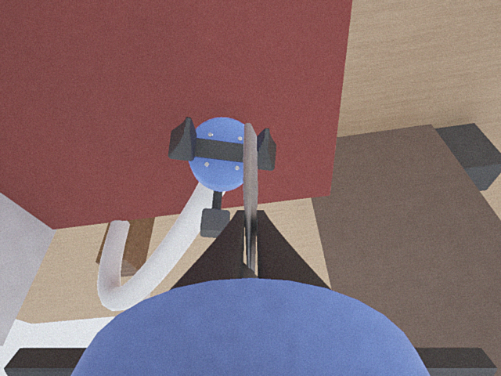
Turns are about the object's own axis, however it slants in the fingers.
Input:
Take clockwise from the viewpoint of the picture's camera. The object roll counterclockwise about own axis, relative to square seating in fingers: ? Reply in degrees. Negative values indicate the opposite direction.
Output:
+21
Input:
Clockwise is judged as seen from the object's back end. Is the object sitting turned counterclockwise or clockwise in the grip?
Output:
counterclockwise
